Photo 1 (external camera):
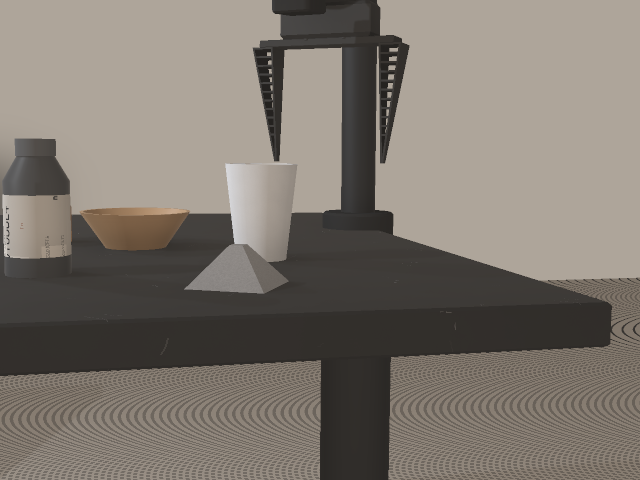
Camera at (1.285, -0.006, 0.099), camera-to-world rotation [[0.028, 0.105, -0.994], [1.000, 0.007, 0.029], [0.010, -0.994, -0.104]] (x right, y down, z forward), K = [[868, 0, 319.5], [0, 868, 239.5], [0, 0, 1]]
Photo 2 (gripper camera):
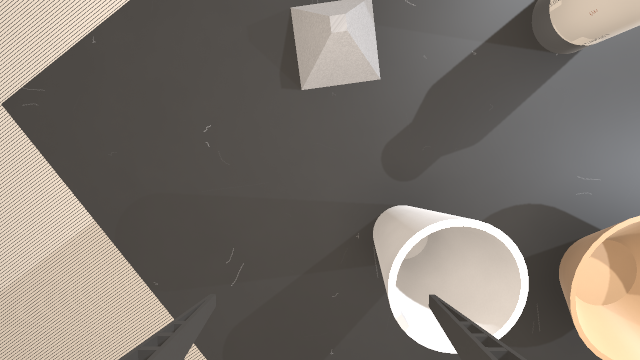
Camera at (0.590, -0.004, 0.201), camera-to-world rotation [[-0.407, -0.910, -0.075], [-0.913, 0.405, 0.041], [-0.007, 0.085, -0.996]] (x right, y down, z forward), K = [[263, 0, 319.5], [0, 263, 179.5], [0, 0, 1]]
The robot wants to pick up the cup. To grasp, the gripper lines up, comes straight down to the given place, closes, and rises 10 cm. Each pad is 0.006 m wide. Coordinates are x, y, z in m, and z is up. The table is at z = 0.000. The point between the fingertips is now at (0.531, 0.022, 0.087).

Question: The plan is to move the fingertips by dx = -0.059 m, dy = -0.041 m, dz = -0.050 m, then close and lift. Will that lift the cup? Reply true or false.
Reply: false
